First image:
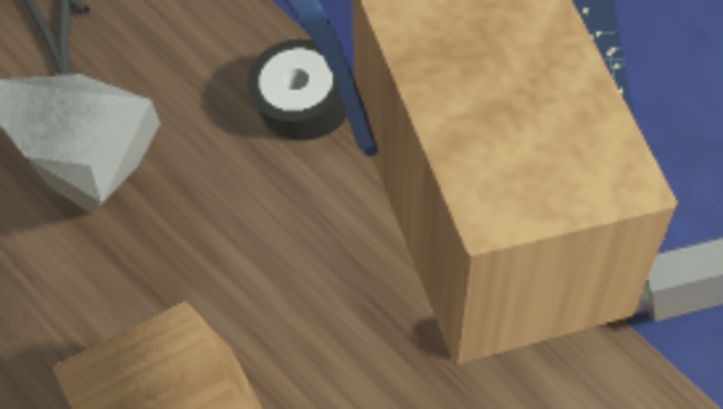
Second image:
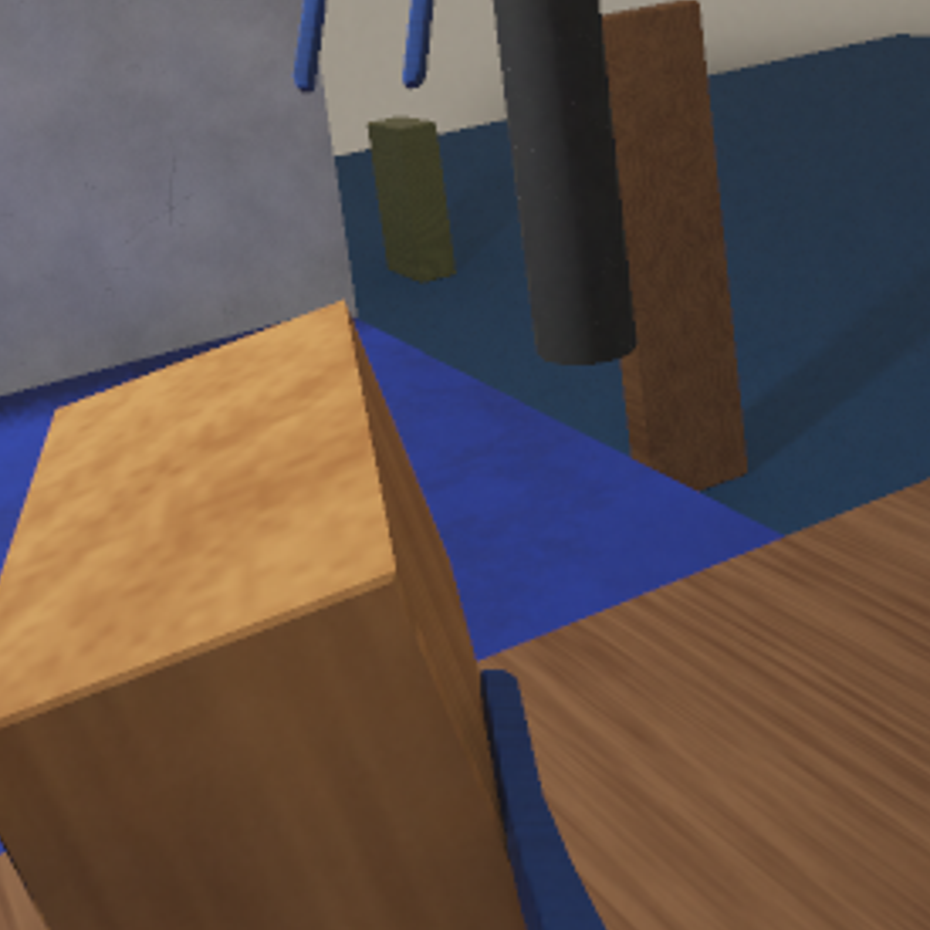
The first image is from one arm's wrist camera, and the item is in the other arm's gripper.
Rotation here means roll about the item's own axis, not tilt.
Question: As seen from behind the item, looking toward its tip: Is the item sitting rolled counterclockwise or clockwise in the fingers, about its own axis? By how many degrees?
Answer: Counterclockwise, 21°

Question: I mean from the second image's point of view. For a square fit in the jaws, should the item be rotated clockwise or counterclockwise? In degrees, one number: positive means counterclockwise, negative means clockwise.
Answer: -21

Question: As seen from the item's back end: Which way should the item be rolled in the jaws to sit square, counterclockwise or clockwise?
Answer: Clockwise

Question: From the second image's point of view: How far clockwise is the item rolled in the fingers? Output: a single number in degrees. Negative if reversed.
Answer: -21
